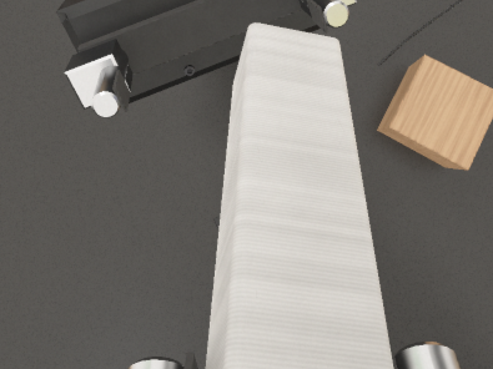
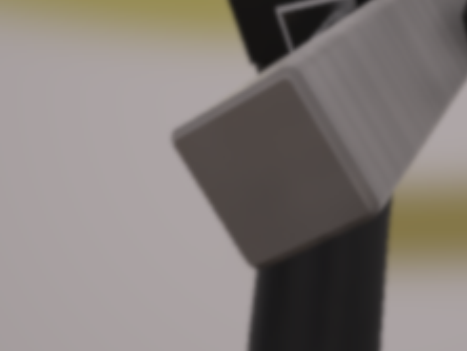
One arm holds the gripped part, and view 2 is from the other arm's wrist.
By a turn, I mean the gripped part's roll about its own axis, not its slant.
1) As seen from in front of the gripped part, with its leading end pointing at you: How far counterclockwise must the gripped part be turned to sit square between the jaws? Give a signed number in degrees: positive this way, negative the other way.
-17
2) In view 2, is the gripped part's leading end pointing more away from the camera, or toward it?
toward
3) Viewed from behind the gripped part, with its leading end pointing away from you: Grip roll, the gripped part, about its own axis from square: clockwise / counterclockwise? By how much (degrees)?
clockwise, 17°
